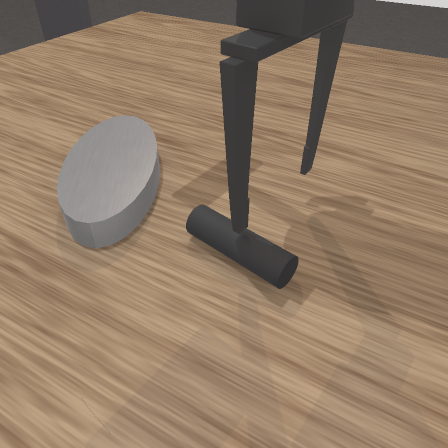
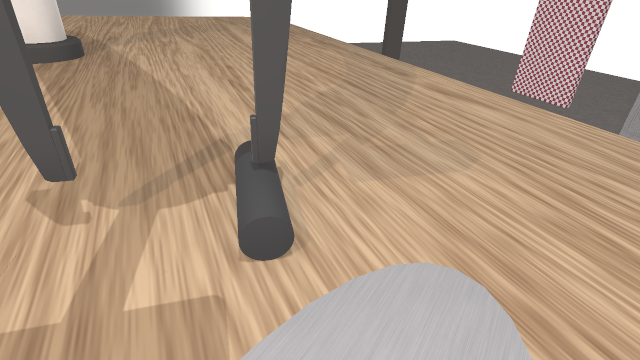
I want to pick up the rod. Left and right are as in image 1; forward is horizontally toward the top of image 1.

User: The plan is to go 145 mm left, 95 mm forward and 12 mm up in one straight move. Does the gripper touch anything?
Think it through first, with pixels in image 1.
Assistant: Path of the gripper's tip: [276, 198] to [87, 116]
Height above the table: 25 mm to 37 mm
Nothing is in the way.
Answer: No
